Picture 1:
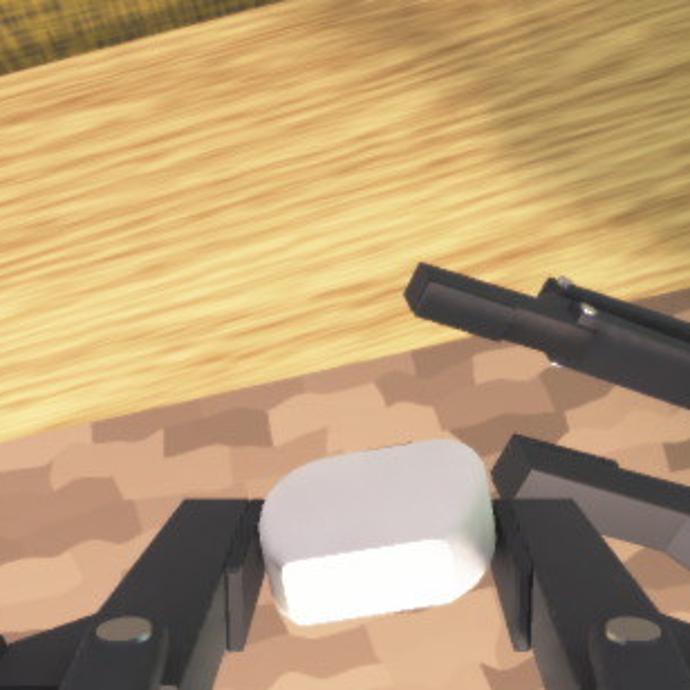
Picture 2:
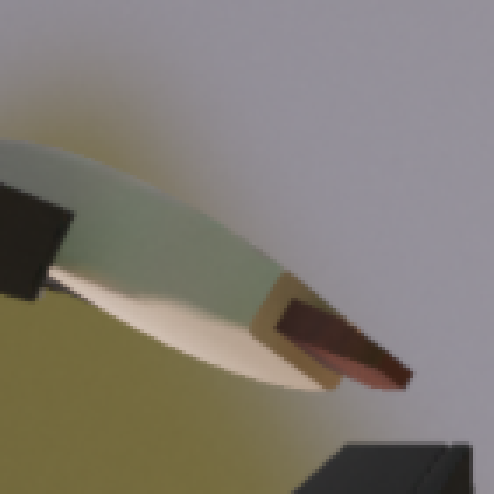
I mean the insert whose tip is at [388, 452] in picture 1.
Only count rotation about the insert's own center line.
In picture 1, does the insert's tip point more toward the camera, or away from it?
Away
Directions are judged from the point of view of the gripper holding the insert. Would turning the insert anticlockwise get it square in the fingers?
No
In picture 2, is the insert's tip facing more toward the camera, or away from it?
Toward
